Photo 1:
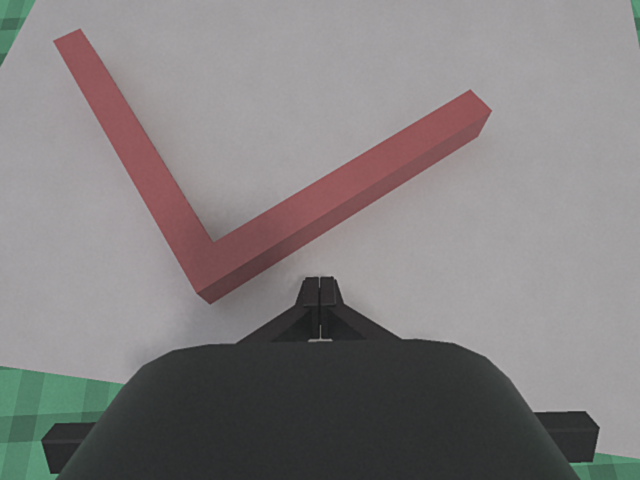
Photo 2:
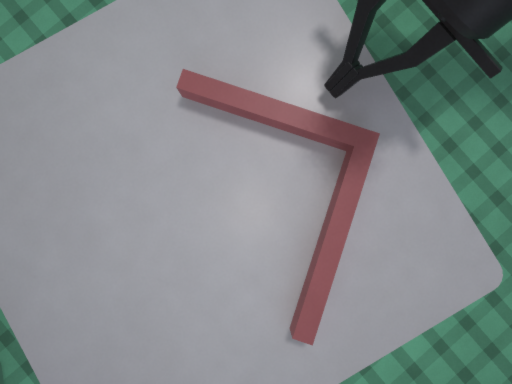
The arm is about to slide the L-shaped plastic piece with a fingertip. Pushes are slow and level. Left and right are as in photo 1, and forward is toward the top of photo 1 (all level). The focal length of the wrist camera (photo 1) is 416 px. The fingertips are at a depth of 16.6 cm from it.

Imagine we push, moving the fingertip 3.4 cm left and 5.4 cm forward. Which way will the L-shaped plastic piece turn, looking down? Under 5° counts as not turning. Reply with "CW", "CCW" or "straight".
straight

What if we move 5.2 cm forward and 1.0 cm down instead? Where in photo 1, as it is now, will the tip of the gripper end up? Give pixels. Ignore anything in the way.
[320, 189]

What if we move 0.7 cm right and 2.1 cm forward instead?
[336, 242]

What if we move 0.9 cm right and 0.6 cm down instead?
[343, 295]
